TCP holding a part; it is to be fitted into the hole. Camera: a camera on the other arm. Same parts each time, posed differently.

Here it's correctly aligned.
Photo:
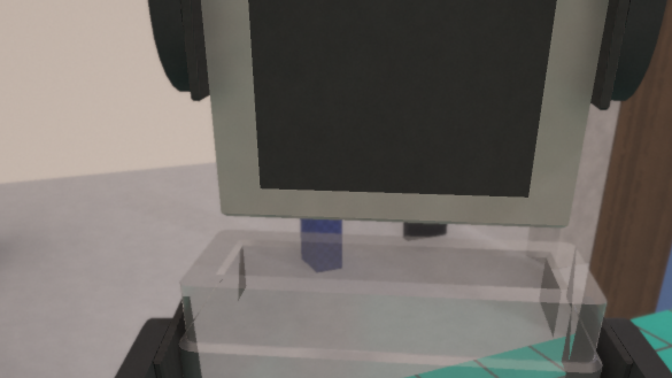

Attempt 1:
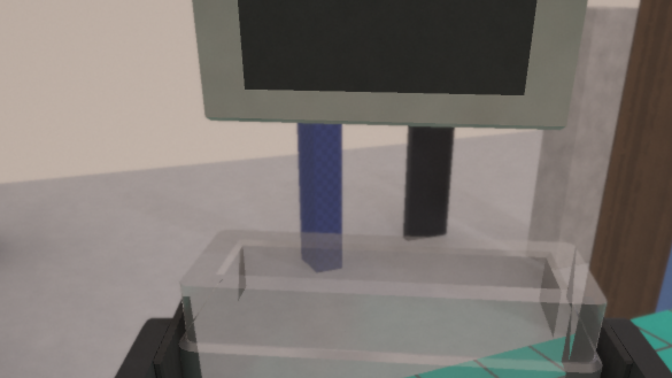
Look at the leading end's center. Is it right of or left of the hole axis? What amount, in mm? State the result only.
Left, 2.0 mm
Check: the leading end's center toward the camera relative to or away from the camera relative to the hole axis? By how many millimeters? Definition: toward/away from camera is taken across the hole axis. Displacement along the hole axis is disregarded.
Away, 3.2 mm
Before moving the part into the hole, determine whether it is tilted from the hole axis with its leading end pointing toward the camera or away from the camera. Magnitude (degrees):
Away, 2°
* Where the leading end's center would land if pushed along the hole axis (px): (379, 255)
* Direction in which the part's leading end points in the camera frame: [0.00, 0.86, 0.52]

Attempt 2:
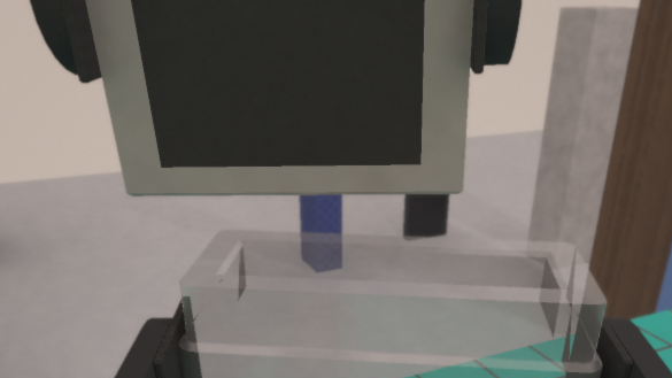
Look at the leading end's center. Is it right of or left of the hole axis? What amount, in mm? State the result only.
Left, 16.3 mm
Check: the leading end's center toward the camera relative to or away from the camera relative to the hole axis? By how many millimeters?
Away, 4.2 mm
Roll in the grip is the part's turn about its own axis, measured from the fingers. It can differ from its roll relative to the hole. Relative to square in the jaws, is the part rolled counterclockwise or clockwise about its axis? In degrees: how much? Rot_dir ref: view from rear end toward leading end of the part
0°
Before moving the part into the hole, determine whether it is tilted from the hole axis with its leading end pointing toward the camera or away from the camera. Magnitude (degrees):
Away, 1°
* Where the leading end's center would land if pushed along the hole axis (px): (299, 253)
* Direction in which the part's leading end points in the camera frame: [0.03, 0.87, 0.50]

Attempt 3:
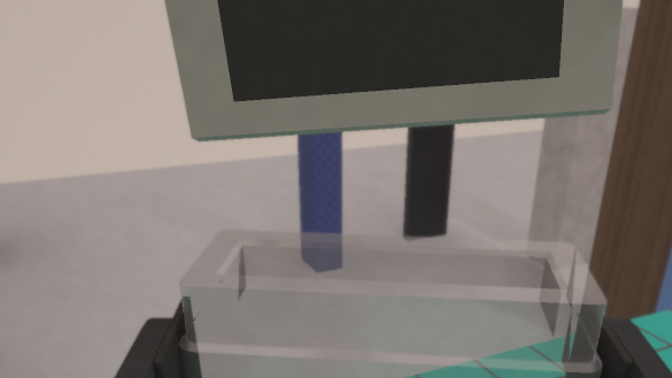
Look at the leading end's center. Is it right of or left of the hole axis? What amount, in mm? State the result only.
Left, 0.1 mm
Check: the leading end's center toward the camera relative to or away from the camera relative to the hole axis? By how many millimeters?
Toward, 10.9 mm
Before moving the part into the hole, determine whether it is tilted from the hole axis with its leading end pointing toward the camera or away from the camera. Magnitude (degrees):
0°
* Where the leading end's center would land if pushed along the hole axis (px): (388, 288)
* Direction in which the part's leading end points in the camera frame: [0.08, 0.88, 0.47]

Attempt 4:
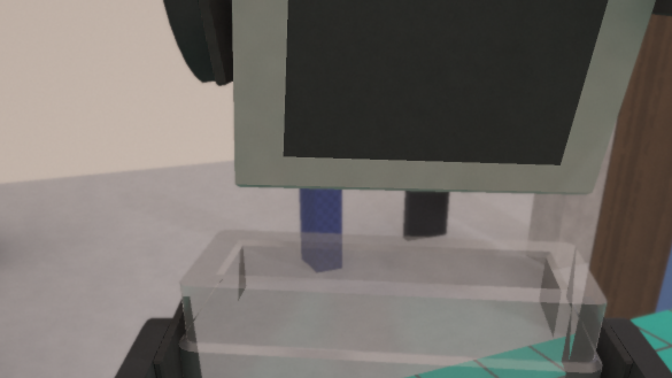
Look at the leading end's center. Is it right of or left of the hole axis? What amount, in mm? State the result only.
Right, 2.9 mm
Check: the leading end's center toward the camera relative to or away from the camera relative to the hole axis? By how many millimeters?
Toward, 3.6 mm
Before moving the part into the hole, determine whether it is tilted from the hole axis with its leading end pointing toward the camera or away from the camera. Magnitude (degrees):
Away, 6°
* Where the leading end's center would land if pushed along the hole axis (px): (406, 271)
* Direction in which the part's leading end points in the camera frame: [-0.09, 0.81, 0.58]

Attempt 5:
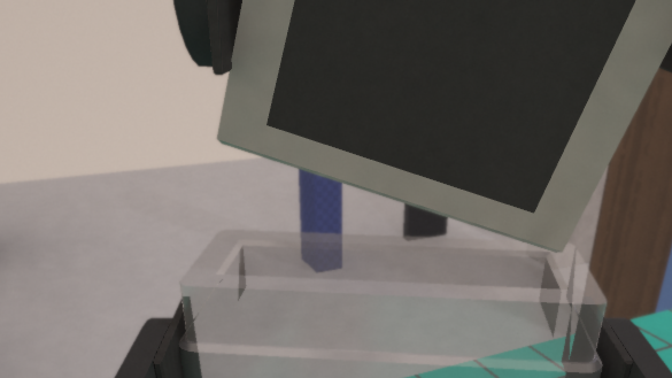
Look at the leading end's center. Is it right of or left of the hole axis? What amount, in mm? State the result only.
0.0 mm
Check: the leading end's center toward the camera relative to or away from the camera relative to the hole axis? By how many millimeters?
Toward, 3.1 mm
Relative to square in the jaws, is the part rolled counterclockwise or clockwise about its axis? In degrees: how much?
0°
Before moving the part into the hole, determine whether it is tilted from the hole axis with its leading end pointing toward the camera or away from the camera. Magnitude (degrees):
Away, 2°
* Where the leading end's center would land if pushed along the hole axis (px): (389, 269)
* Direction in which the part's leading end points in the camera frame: [-0.29, 0.81, 0.51]

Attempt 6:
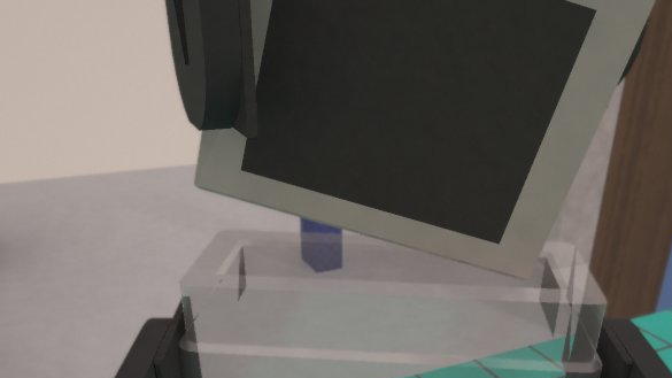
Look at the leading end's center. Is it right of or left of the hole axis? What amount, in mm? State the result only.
Left, 4.5 mm
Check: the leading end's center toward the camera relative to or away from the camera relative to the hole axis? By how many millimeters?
Toward, 1.6 mm
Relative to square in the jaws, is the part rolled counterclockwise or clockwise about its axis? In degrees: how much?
Clockwise, 28°
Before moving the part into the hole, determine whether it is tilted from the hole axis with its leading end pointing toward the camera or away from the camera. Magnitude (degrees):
Away, 1°
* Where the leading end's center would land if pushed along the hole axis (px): (364, 265)
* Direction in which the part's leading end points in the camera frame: [-0.26, 0.83, 0.49]

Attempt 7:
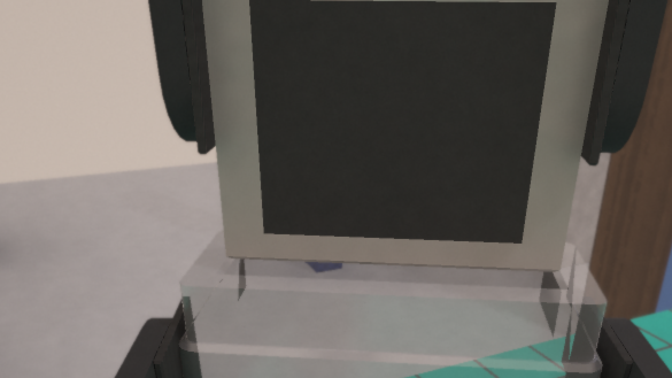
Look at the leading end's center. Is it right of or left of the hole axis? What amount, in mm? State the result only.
Right, 0.1 mm
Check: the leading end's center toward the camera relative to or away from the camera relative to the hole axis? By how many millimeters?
Away, 0.3 mm
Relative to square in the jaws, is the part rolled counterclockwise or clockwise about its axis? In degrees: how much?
0°
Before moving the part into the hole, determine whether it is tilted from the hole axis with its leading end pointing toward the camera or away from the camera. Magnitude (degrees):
0°
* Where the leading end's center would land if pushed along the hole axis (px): (390, 261)
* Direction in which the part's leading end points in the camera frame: [-0.01, 0.87, 0.48]
